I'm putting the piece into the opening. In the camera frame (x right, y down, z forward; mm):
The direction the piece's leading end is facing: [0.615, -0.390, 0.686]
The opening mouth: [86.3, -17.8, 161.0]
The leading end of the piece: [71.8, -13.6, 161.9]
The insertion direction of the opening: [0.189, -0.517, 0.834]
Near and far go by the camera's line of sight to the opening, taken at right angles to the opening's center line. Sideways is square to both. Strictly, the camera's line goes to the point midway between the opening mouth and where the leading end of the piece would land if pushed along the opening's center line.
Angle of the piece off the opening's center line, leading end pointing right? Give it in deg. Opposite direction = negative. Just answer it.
21
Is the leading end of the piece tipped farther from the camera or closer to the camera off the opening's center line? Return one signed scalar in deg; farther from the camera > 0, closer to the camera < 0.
18
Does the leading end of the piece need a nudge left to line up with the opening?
No
